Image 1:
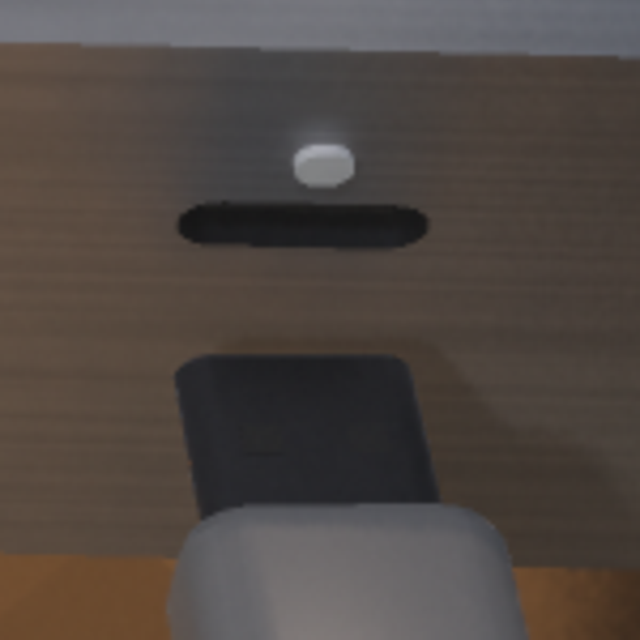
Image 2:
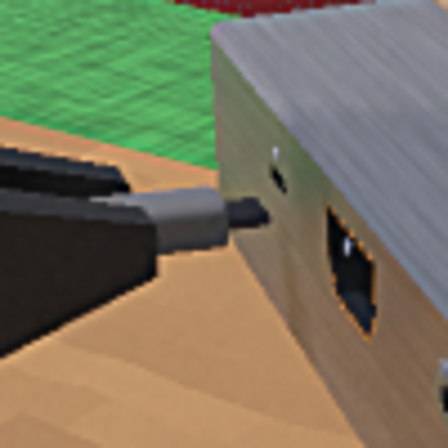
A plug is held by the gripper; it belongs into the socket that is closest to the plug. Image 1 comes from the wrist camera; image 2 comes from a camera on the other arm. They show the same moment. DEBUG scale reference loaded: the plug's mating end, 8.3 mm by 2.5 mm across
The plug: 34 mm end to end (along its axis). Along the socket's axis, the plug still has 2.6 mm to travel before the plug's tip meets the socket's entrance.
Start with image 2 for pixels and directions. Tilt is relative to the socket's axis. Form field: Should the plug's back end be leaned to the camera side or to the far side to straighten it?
The back end should be leaned 2.9° to the far side.

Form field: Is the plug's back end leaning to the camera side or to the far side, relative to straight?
The back end leans 2.9° to the camera side.

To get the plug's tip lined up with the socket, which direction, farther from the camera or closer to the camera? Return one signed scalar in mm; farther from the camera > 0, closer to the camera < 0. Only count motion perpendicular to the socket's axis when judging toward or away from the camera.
-2.0

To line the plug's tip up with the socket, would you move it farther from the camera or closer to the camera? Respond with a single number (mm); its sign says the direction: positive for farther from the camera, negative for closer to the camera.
-2.0
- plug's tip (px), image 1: (290, 369)
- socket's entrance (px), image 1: (302, 225)
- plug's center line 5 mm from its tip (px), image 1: (319, 504)
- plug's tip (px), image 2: (263, 211)
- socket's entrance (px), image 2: (277, 178)
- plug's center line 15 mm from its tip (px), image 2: (170, 221)
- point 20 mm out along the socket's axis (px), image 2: (152, 197)
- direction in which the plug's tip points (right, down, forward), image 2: [0.97, -0.10, 0.21]
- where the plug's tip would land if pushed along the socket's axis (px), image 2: (279, 208)
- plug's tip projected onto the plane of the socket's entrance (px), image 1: (280, 300)
